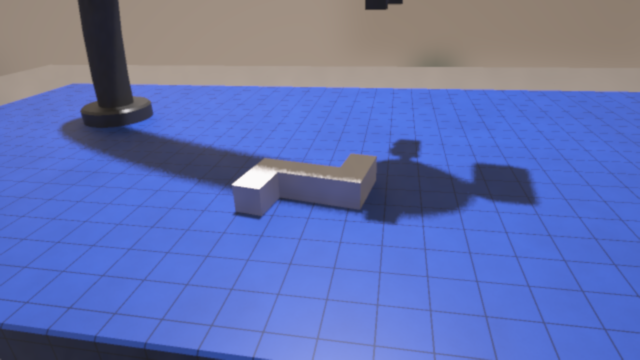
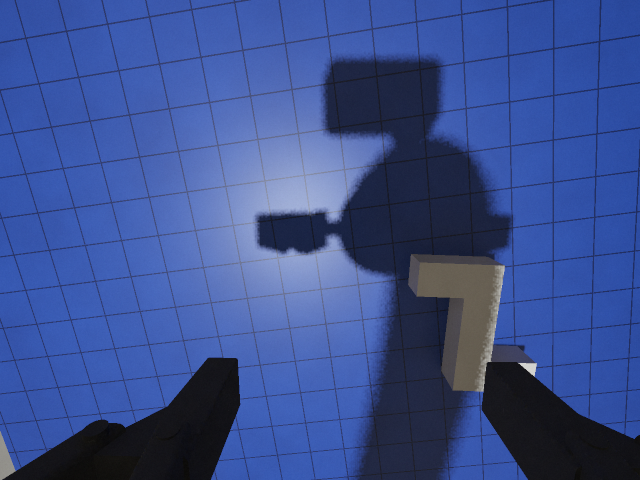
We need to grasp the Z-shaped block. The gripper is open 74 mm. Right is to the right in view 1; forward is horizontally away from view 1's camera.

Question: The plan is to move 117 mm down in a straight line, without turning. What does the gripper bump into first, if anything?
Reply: Nothing
